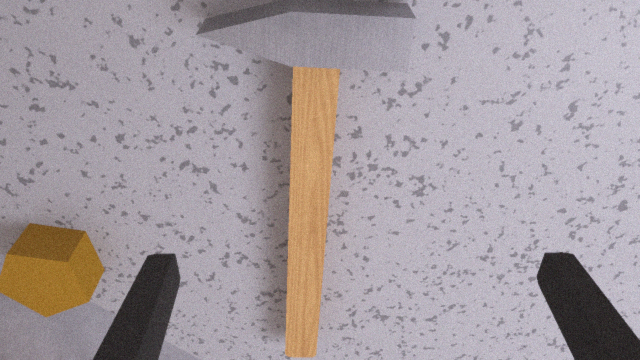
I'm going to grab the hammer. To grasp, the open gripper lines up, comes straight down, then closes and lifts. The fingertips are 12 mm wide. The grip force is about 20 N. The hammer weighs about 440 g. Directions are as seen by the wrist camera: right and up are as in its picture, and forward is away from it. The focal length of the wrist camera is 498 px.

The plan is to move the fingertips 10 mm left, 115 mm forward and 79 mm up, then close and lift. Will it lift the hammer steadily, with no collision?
Yes.

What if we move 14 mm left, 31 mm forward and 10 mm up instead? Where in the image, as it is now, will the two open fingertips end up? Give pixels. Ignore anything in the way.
(163, 220) and (457, 220)

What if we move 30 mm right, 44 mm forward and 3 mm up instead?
(296, 236) and (568, 235)

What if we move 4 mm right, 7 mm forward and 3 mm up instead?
(199, 251) and (543, 250)

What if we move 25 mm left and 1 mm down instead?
(86, 270) and (449, 268)

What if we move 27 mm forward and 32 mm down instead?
(201, 352) and (504, 350)

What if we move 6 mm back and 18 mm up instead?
(171, 199) and (550, 198)
